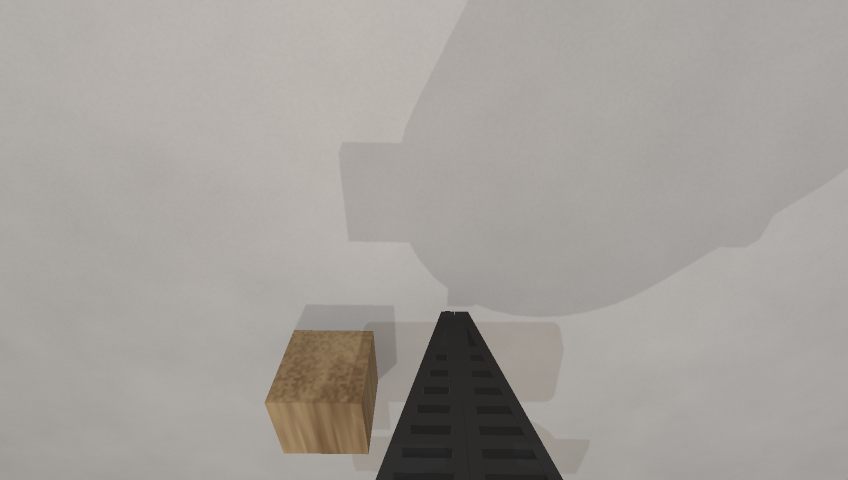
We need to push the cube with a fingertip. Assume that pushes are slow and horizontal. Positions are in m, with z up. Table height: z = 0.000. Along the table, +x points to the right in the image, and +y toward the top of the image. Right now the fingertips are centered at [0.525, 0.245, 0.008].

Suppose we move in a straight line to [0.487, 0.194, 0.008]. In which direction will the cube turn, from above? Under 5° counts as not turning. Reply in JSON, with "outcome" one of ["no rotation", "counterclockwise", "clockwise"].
{"outcome": "clockwise"}

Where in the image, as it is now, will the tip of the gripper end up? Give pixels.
[349, 412]

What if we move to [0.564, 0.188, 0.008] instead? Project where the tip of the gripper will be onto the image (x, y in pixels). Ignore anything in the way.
[543, 423]
